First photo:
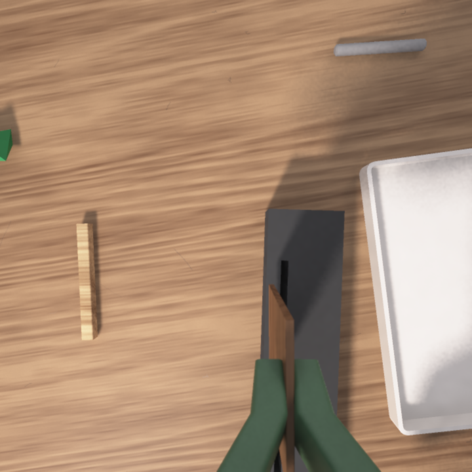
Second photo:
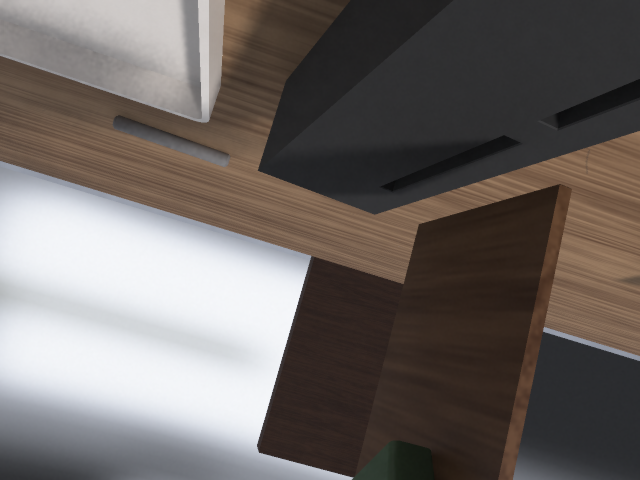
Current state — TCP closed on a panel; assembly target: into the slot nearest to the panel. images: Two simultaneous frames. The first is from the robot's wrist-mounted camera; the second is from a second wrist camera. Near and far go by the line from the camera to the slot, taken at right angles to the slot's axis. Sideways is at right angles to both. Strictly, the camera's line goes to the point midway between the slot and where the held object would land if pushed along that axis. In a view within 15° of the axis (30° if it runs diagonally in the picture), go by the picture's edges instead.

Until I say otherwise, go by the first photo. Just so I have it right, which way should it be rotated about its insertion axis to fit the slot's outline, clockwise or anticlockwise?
Clockwise

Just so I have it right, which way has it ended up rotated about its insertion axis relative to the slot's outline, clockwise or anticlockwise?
Anticlockwise

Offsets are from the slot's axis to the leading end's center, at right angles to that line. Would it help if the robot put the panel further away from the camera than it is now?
No

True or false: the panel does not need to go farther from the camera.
True

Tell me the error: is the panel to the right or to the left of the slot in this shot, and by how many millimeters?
To the left, 10.3 millimeters
